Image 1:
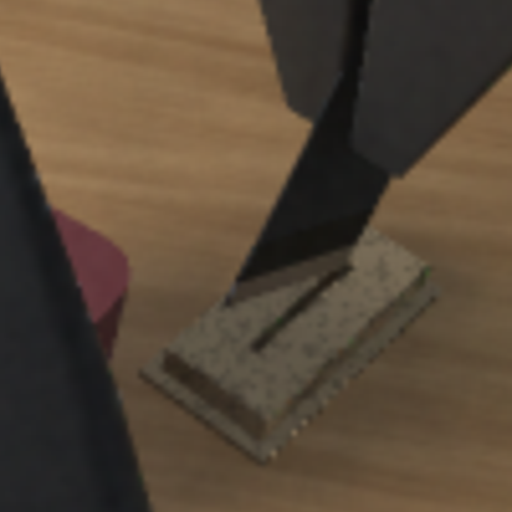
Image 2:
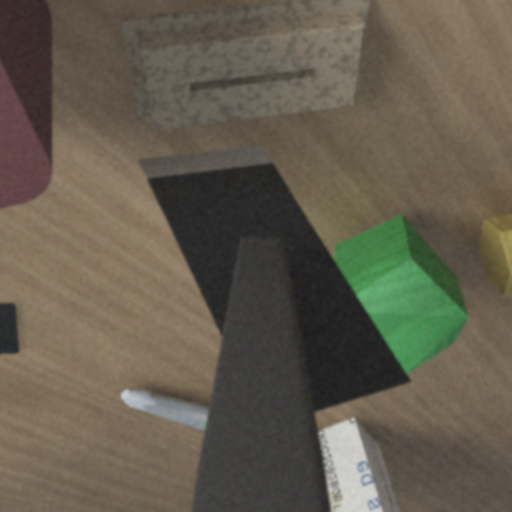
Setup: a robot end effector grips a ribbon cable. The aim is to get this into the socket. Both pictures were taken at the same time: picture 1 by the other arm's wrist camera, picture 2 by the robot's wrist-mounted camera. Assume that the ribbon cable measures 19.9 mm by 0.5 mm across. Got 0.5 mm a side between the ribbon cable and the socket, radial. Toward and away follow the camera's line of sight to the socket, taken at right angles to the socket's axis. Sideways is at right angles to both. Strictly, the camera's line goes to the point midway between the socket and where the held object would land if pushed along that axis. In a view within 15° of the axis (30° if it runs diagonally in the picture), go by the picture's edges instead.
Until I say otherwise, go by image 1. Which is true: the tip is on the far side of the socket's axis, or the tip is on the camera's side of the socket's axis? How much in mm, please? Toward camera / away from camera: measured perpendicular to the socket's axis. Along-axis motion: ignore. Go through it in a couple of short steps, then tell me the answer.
Image 1: tip at x=284, y=286, socket at x=302, y=305
Image 2: tip at x=202, y=153, socket at x=254, y=81
Let g be the gap along the axis, d the offset away from image 1's camera, and s the offset to the right in image 1
s ≈ -2.8 mm
In image 1 it looks 1.5 mm out along the axis: 0.65 g + 0.76 d + 0.01 s = 1.5
In image 2 it looks -10.5 mm across the axis (right is positive): 0.99 d + 0.15 s = -10.5
Solving: g = 14.3 mm, d = -10.2 mm
=> 10.2 mm to the camera's side
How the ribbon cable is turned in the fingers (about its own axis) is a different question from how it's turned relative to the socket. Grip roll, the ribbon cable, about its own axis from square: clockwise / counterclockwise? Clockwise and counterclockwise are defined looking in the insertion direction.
Clockwise
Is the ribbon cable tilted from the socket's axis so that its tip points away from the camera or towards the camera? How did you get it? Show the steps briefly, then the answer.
Tip at x=284, y=286
20 mm back along its center line: x=351, y=158
If it were straight, that would be at x=323, y=172
The difference has a component of 25.7 px away from the camera
At about 6.46 px/mm, that's 25.7 / 6.46 = 4.0 mm
Its tail end leans asin(4.0 / 20) = 12° that way, so its tip points towards the camera
=> Towards
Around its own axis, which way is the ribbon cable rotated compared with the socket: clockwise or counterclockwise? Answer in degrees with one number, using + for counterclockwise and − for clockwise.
-14
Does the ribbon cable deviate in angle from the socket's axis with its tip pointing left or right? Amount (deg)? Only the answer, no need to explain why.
7 degrees left
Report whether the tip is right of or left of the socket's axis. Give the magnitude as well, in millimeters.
2.8 mm left
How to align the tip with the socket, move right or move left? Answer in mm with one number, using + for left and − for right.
-2.8
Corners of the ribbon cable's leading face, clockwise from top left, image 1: x=224, y=304, x=338, y=266, x=341, y=268, x=227, y=307
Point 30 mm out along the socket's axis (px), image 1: x=360, y=143
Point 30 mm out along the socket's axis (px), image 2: x=295, y=215
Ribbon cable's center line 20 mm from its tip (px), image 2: x=257, y=251
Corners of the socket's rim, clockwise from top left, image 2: x=190, y=84, x=318, y=69, x=317, y=77, x=190, y=92
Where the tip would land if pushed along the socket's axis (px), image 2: x=190, y=94
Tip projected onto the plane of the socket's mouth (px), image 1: x=260, y=356
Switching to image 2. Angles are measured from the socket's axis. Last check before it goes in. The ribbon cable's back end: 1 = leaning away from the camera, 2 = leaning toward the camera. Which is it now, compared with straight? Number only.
1
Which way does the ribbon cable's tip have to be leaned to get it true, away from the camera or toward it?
Away
